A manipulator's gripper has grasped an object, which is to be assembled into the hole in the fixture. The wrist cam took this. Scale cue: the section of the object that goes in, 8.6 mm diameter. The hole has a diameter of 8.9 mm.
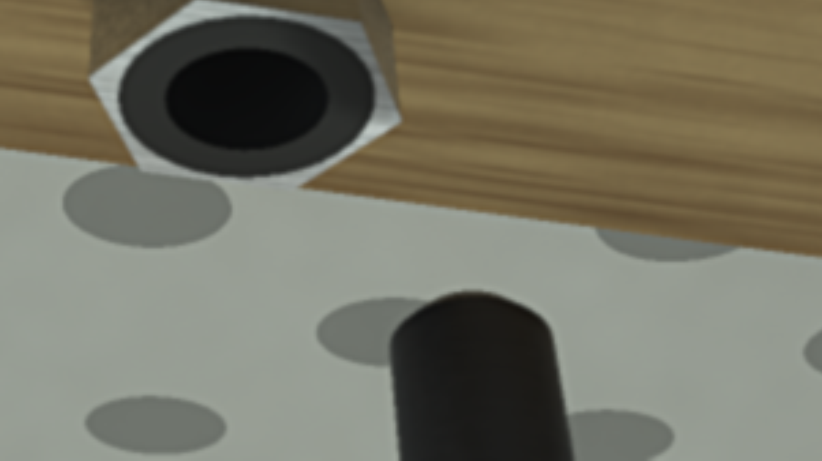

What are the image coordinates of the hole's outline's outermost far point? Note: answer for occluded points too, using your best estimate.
[252, 149]
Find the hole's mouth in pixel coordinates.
[246, 99]
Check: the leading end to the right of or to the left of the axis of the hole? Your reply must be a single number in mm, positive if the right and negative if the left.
10.9
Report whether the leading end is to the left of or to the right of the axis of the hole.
Right
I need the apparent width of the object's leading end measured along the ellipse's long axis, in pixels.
114
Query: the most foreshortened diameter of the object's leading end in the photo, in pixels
69
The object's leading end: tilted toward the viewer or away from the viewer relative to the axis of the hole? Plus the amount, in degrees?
4 deg away
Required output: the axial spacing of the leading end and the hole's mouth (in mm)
9.0
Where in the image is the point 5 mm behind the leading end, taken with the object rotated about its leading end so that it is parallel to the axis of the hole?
[479, 414]
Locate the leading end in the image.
[468, 326]
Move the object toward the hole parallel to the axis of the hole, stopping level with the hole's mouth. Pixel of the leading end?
[451, 181]
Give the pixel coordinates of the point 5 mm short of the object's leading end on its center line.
[479, 411]
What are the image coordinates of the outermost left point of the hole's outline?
[165, 104]
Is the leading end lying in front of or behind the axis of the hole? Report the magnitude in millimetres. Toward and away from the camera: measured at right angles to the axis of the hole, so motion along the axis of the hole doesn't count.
8.3 mm behind
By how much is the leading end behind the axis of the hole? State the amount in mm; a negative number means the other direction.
8.3
